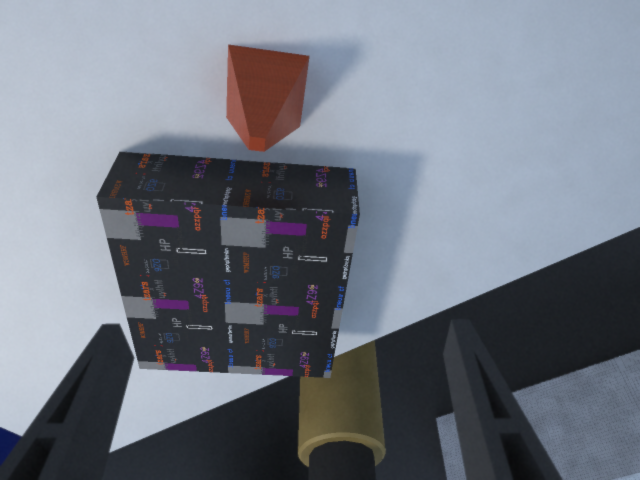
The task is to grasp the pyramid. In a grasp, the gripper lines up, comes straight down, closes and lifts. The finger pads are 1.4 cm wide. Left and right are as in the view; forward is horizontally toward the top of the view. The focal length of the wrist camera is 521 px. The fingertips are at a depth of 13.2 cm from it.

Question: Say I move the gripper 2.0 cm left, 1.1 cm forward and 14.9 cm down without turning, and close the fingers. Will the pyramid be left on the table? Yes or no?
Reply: Yes
